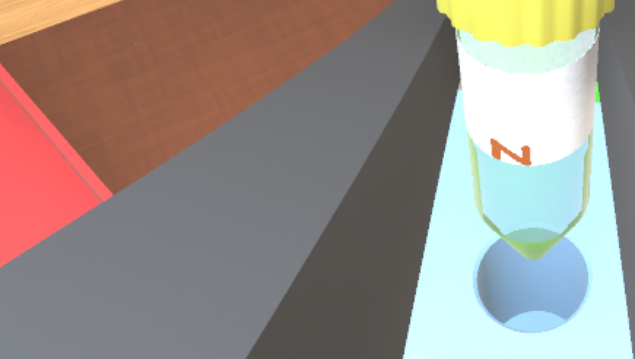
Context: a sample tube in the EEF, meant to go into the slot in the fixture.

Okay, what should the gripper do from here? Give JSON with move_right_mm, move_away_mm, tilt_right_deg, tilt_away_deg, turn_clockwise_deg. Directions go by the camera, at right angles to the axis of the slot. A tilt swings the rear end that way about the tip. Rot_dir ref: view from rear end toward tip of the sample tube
{"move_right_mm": -0.4, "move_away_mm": -4.5, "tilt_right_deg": -1, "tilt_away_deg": -1, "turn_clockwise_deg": 0}

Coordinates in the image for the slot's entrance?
(532,274)

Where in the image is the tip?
(533,248)

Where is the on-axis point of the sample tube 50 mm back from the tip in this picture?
(528,52)

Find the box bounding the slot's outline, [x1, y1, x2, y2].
[476, 225, 588, 329]

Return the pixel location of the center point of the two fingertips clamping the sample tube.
(528,24)

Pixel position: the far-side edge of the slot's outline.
(530,225)

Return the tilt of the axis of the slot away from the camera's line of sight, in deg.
29 degrees

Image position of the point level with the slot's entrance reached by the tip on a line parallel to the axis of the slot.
(533,251)

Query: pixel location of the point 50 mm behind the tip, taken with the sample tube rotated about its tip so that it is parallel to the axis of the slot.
(525,56)
